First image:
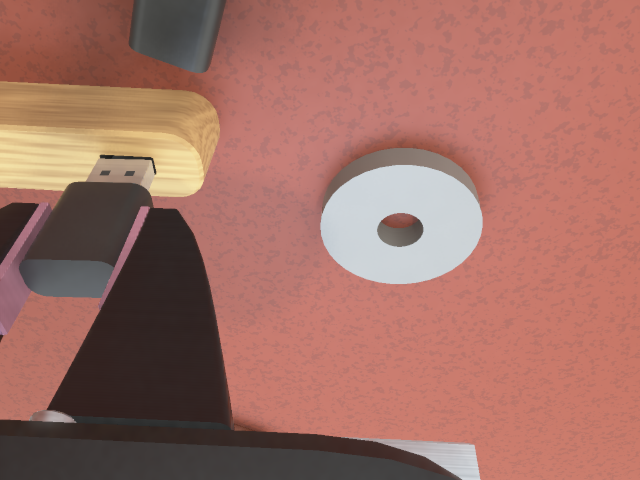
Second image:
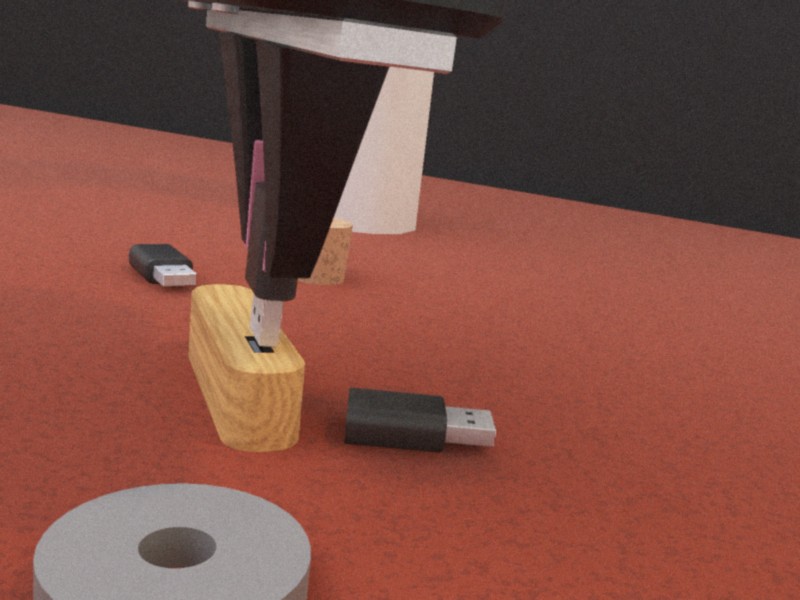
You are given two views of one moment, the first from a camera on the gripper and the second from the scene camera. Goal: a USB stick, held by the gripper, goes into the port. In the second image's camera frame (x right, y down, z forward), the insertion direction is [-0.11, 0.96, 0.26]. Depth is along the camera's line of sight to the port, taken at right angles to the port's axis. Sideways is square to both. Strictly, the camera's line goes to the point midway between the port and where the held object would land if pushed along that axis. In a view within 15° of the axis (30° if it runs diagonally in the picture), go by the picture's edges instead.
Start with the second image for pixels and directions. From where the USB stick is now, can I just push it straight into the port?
Not yet. Tilt the USB stick's tail end 2.6° left and 2.3° away from the camera, pivoting on its tip. Move the USB stick 0.9 mm left. Then guide it straight in.
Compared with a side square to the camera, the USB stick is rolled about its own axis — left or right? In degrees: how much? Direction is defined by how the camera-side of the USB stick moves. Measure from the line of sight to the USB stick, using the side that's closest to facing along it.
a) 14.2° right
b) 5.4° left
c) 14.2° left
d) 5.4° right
a
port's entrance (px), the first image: [128, 164]
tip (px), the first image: [127, 167]
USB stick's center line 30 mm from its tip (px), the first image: [82, 258]
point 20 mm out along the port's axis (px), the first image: [97, 222]
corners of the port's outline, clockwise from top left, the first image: [98, 154], [153, 157], [157, 174], [104, 172]
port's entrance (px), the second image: [259, 344]
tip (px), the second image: [263, 337]
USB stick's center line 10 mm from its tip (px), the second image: [268, 297]
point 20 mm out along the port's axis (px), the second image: [265, 262]
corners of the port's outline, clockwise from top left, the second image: [243, 335], [264, 335], [275, 352], [254, 353]
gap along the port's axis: 1.9 mm
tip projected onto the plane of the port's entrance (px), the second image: [262, 344]
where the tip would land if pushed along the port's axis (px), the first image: [129, 162]
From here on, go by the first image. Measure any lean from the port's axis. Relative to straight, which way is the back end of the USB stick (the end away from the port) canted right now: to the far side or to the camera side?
Camera side
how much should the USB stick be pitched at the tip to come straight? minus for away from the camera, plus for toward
+3.2°
